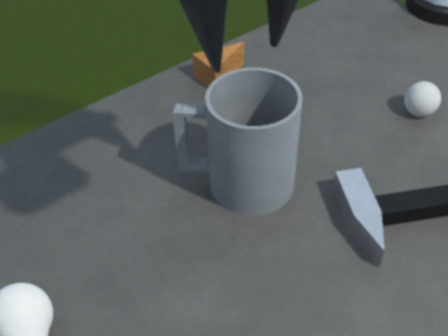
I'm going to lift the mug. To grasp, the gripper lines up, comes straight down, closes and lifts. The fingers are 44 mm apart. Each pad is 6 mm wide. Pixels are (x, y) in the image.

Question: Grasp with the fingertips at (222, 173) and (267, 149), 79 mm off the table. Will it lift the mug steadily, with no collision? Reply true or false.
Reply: false
